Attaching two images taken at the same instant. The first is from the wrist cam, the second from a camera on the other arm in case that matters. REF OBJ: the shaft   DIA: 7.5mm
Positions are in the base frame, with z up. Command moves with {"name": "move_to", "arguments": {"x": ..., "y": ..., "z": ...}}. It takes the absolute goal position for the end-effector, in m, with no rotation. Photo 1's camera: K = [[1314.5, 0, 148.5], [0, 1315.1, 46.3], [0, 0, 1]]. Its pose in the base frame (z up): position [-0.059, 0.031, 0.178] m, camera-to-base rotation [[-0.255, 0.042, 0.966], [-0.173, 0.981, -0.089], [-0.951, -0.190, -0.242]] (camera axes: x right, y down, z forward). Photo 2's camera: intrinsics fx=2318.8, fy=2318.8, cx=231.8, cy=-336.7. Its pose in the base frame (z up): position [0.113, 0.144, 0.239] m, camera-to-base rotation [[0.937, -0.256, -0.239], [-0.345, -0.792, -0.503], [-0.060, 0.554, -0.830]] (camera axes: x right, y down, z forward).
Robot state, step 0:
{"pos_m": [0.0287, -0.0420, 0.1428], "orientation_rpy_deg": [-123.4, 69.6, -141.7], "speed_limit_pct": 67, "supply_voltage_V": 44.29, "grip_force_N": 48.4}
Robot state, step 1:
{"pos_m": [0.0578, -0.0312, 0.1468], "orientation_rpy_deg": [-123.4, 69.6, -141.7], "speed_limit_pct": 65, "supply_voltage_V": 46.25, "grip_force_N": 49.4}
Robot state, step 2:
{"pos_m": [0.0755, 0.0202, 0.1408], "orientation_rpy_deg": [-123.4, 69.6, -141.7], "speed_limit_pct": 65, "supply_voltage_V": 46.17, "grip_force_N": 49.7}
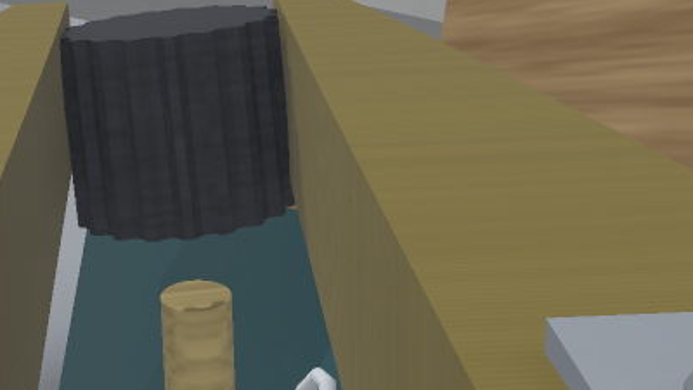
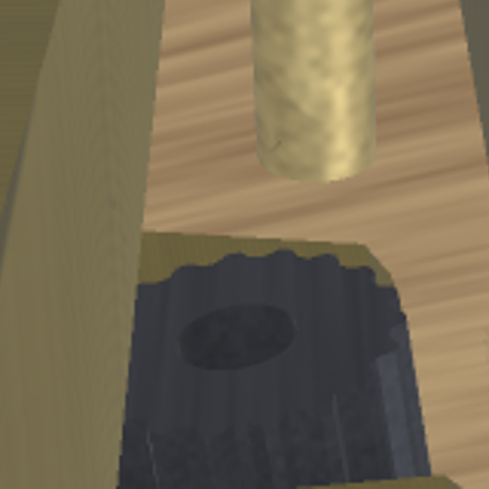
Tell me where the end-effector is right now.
[0.0755, 0.0202, 0.1408]
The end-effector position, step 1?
[0.0578, -0.0312, 0.1468]
